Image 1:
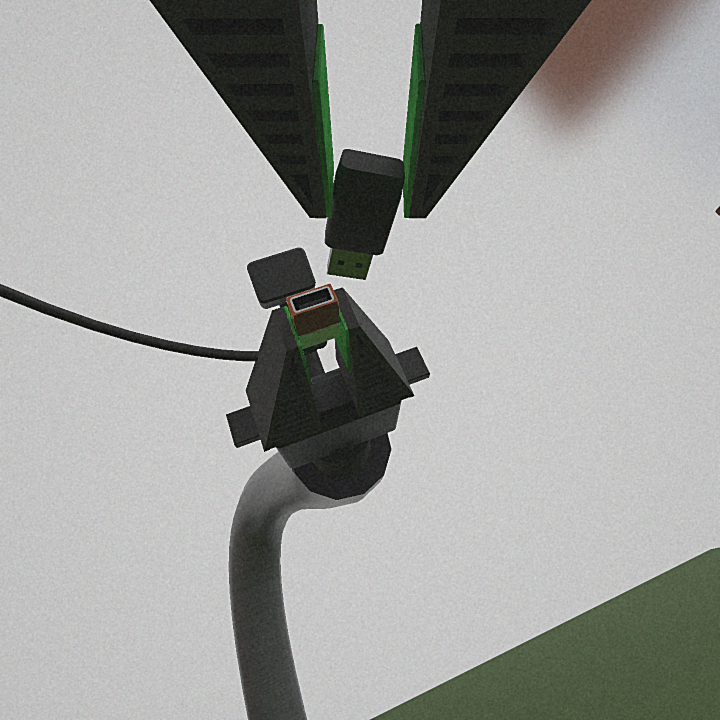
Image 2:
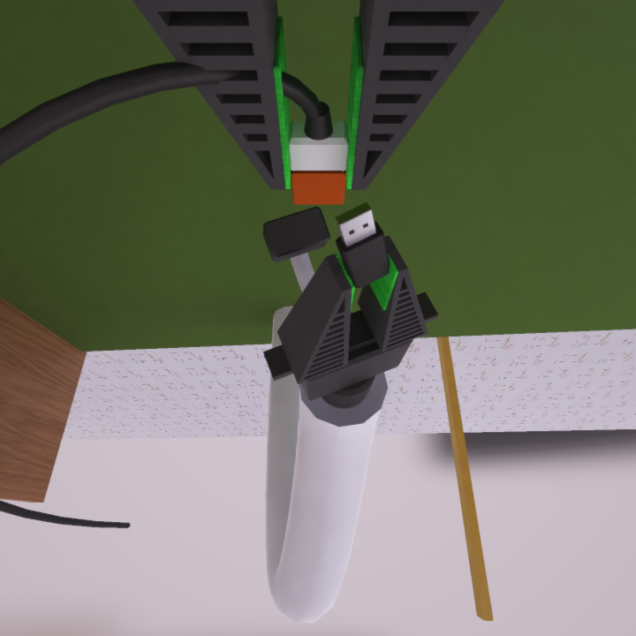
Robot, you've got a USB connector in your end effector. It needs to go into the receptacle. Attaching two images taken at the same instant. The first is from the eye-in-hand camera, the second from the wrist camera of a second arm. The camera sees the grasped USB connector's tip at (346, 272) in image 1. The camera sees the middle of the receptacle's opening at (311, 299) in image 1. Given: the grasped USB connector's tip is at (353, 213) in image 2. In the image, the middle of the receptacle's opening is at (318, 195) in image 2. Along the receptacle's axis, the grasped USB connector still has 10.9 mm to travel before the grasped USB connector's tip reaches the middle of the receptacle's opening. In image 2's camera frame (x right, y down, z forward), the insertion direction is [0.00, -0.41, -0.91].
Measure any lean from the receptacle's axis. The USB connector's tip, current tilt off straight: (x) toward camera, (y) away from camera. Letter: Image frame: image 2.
y

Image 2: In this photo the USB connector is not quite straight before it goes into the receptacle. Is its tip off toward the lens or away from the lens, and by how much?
Away from the lens, 3.4°

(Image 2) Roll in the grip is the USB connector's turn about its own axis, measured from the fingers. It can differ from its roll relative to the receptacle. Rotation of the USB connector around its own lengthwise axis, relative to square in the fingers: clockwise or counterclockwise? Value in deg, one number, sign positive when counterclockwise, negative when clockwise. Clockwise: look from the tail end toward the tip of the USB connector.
1.0

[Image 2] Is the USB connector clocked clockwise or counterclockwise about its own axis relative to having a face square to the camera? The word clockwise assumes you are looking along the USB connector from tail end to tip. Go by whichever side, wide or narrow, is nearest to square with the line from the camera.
clockwise

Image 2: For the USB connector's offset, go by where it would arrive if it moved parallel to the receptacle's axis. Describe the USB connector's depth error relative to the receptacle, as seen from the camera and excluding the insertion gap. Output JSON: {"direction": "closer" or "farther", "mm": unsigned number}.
{"direction": "farther", "mm": 2.6}

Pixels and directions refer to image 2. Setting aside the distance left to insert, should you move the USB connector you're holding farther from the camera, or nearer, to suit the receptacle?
Nearer

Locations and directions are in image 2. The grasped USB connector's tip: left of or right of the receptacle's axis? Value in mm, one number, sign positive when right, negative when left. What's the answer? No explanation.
11.4

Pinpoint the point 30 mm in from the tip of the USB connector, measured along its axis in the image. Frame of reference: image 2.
(366, 265)

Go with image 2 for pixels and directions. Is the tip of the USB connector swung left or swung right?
It's swung left.

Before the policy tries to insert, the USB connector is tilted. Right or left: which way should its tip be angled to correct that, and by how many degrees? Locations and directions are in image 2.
Right, 15.1 degrees

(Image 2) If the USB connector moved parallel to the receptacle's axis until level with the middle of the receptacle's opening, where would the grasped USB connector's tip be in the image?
(355, 190)

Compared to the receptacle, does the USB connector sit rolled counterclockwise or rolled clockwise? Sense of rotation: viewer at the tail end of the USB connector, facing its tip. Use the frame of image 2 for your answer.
clockwise

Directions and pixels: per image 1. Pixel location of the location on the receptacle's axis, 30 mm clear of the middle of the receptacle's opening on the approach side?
(300, 236)

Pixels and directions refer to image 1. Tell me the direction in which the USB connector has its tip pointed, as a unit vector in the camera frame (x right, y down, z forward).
[-0.20, 0.55, 0.81]

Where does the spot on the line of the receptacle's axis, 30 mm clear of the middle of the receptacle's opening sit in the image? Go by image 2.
(318, 250)

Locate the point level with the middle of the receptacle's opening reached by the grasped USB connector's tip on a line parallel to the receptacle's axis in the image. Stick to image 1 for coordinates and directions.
(347, 292)

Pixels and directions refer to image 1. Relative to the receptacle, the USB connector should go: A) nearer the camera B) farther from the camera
A

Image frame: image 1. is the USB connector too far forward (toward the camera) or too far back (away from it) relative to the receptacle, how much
too far back, 0.9 mm

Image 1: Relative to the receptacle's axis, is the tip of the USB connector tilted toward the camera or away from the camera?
toward

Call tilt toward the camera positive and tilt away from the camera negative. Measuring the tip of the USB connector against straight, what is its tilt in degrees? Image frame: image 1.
+7.8°
